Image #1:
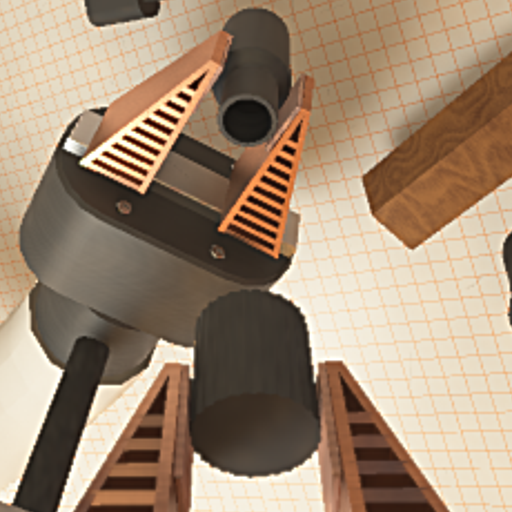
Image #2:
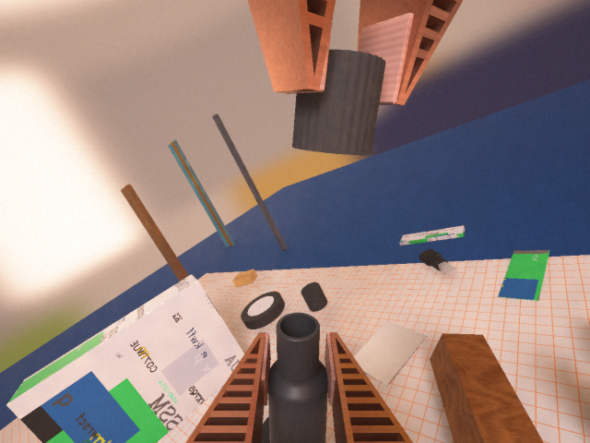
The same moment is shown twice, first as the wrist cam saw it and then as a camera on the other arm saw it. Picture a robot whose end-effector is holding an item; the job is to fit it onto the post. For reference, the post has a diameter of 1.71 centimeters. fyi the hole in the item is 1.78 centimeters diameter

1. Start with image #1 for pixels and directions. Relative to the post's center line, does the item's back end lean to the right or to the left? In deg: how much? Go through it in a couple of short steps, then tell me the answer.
Leading end at (251, 330)
20 mm back along its center line: (254, 421)
If it were straight, that would be at (246, 417)
The difference has a component of 8.2 px to the right
At about 5.82 px/mm, that's 8.2 / 5.82 = 1.4 mm
Its back end leans asin(1.4 / 20) = 4° that way, so its leading end points to the left
So: Right, 4 degrees

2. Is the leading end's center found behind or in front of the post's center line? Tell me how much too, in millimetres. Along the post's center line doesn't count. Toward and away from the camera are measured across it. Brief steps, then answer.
Image #1: leading end at (251, 330), post at (247, 121)
Image #2: leading end at (330, 150), post at (298, 325)
Let g be the gap along the axis, d the offset away from image #1's camera, and s the offset to the right in image #1
s ≈ 4.7 mm
In image #1 it looks 41.3 mm out along the axis: 0.46 g + 0.89 d - 0.02 s = 41.3
In image #2 it looks 47.4 mm out along the axis: 0.79 g - 0.55 d + 0.27 s = 47.4
Solving: g = 66.8 mm, d = 12.0 mm
So: Behind, 12.0 mm

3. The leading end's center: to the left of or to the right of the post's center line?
Right

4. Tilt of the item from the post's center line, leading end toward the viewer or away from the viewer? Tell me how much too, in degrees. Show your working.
If it were straight, the item would be seen about 44° from end-on
It's seen about 48° from end-on
Its back end leans 48 - 44 = 4° away from the viewer, so its leading end points toward the viewer
So: Toward, 4 degrees
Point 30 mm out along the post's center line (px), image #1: (241, 179)
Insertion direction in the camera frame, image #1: [0.08, -0.42, 0.90]
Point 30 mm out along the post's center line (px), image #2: (298, 254)
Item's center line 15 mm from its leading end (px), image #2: (337, 93)
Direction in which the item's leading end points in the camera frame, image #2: [-0.08, 0.95, 0.32]
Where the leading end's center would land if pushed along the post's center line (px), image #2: (324, 341)
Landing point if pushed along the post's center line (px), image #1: (260, 158)
